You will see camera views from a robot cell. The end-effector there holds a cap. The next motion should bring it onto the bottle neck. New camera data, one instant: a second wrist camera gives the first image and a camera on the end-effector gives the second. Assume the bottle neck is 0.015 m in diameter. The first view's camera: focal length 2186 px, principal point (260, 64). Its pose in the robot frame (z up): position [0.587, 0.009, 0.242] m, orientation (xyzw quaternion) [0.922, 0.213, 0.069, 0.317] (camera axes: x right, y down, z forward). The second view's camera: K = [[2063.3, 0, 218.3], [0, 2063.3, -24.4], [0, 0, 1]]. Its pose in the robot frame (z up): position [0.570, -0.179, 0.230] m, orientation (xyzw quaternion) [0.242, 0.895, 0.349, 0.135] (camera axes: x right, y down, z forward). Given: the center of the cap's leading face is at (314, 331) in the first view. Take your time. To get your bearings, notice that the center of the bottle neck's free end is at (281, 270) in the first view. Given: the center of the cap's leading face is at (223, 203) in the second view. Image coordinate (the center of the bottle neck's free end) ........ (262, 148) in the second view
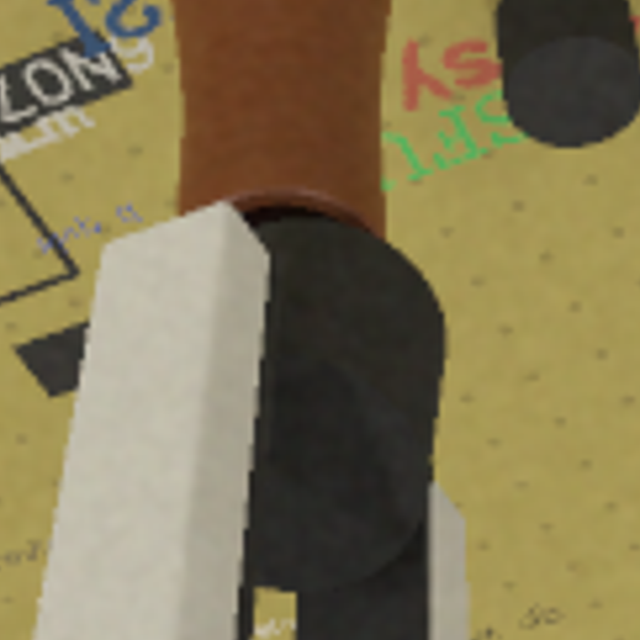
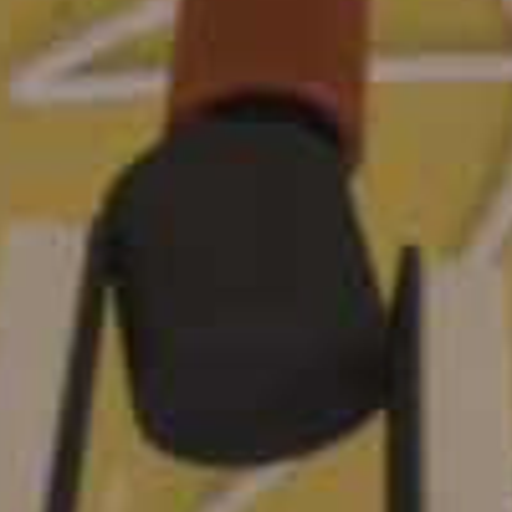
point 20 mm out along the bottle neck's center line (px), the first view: (281, 490)
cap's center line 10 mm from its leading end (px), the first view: (295, 415)
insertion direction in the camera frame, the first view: [0.01, -0.61, 0.79]
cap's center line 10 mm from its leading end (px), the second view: (249, 313)
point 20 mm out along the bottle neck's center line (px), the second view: (245, 376)
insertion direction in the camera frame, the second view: [0.07, -0.69, 0.72]
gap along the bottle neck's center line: 4.4 mm
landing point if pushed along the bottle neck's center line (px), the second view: (228, 157)
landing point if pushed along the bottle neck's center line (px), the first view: (314, 286)
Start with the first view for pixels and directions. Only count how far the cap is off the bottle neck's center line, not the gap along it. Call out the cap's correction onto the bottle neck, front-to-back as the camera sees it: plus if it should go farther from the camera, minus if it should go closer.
-1.6 mm
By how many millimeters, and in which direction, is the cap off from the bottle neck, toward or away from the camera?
1.6 mm away from the camera
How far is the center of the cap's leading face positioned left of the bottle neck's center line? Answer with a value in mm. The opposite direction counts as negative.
-2.3
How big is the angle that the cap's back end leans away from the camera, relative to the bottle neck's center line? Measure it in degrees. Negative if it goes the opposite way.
-12
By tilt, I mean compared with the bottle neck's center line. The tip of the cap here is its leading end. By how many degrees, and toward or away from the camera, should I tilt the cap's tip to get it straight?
12 degrees, toward the camera.
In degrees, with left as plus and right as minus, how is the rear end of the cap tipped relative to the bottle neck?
+8°
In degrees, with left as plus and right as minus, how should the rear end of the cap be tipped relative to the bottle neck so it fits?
-8°
